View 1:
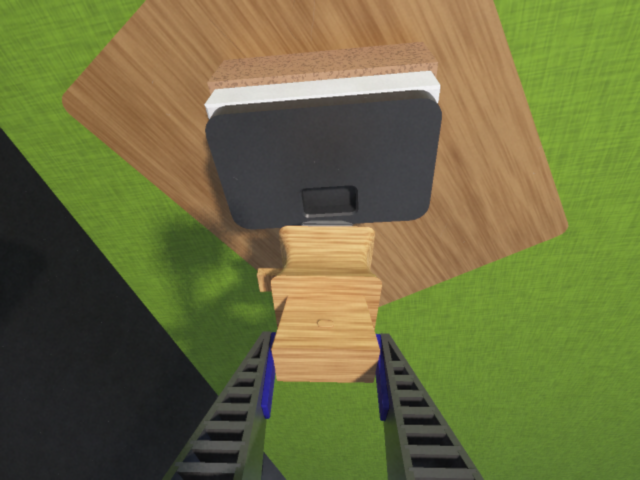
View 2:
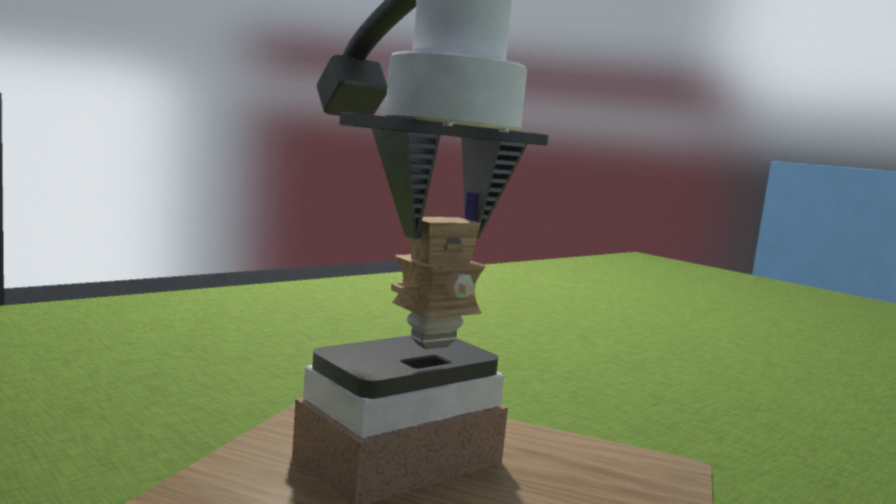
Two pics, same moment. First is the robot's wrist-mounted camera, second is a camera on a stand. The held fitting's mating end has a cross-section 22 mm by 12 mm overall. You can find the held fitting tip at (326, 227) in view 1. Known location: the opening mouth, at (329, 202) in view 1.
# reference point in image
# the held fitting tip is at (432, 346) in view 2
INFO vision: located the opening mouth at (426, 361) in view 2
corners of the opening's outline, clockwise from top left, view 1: (300, 190), (355, 186), (356, 213), (304, 216)
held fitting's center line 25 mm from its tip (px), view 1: (326, 267)
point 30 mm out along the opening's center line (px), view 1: (328, 246)
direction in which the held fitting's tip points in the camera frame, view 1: [0.02, -0.67, 0.74]
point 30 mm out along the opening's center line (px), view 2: (431, 307)
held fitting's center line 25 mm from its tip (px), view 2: (437, 299)
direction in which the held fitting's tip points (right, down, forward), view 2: [-0.09, 0.98, 0.16]
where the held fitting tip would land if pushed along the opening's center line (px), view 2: (431, 365)
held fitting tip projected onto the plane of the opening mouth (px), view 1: (327, 212)
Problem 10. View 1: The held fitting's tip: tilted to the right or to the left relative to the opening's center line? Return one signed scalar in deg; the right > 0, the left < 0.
0.0
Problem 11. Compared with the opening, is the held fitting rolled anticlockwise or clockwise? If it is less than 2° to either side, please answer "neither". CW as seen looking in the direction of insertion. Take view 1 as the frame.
clockwise
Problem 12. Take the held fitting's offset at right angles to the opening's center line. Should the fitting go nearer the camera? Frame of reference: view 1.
Yes
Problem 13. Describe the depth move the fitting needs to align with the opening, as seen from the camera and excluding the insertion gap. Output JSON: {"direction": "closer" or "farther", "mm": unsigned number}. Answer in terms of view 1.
{"direction": "closer", "mm": 6}
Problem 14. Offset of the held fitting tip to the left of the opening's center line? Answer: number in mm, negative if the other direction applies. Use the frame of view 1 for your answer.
1
